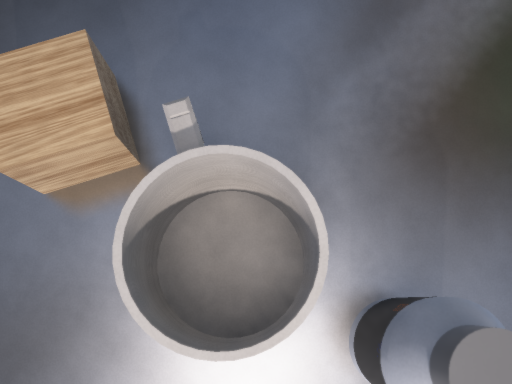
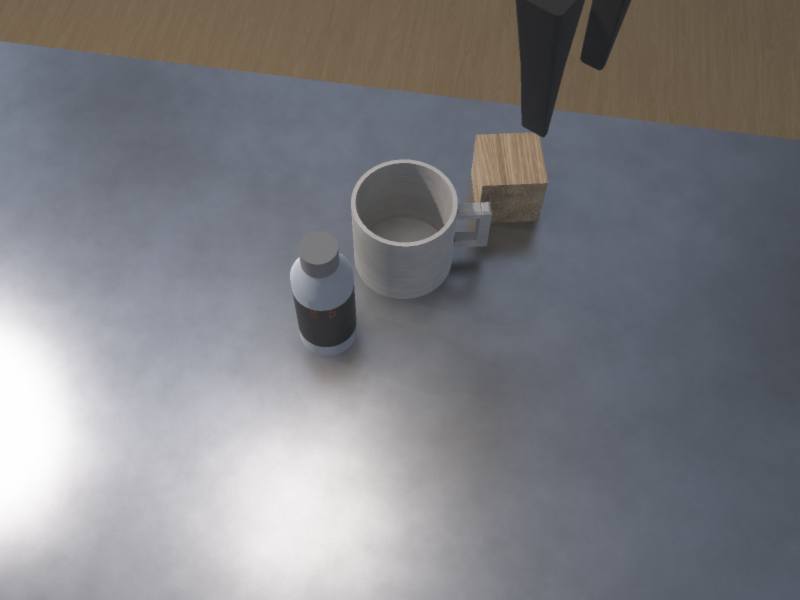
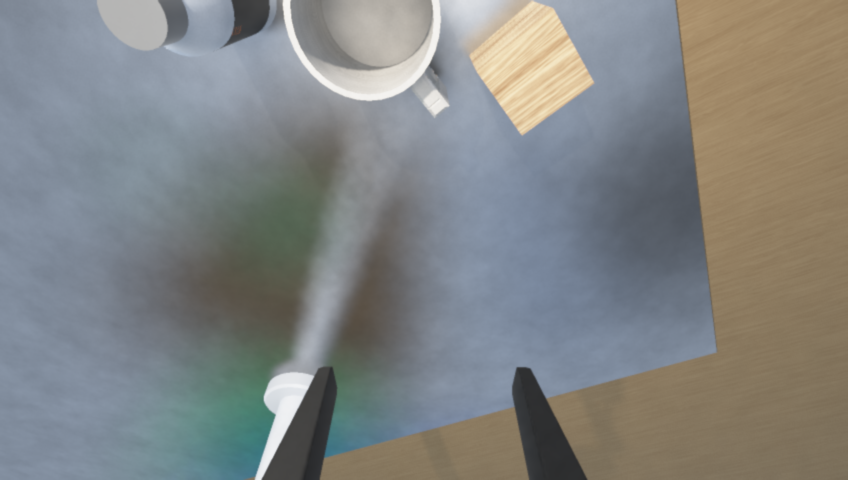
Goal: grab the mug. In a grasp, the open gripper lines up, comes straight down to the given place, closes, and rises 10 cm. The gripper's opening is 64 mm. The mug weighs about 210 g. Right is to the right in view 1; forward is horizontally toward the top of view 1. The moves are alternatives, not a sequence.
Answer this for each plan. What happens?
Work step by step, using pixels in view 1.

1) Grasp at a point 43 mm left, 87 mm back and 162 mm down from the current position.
Open fingertips: (59, 189) and (202, 247)
Their height above the table: 69 mm
Way in: clear.
The fingers overlap it by 11 mm from their tips.
Width at the pads: 3 mm
Once gripped, the pads press on it head-on.
Weight: about 210 g
Center of mass: (223, 246), 36 mm horizontally from the middle of where it's gripped
The pads can hold that.
Answer: It's held firmly, and lifts cleanly.

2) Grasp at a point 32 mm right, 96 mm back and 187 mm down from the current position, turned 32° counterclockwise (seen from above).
Open fingertips: (239, 258) and (379, 233)
Their height above the table: 44 mm
Way in: clear.
The fingers overlap it by 35 mm from their tips.
Width at the pads: 4 mm
Once gripped, the pads press on it about 5° from head-on.
Weight: about 210 g
Center of mass: (223, 246), 41 mm horizontally from the middle of where it's gripped
The pads can hold that.
Answer: It's held firmly, and lifts cleanly.

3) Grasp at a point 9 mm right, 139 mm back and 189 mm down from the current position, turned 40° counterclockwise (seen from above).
Open fingertips: (187, 369) and (326, 321)
Their height above the table: 42 mm
Way in: clear.
The fingers overlap it by 37 mm from their tips.
They meet a corner or a slope.
That's too steep for friction to hold.
Answer: It slips out as the fingers close.

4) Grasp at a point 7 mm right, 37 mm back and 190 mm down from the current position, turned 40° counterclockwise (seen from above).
Open fingertips: (189, 142) and (317, 102)
Their height above the table: 41 mm
Way in: a finger hits the mug at (177, 112).
Answer: A finger hits the mug on the way in.

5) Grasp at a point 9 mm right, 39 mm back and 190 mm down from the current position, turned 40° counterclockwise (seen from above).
Open fingertips: (192, 145) and (319, 104)
Their height above the table: 41 mm
Way in: a finger hits the mug at (188, 141).
Answer: A finger hits the mug on the way in.

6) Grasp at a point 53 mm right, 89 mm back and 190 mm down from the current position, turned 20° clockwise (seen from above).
Open fingertips: (300, 184) and (407, 277)
Their height above the table: 41 mm
Way in: a finger hits the bottle at (437, 298).
Answer: A finger hits the bottle on the way in.
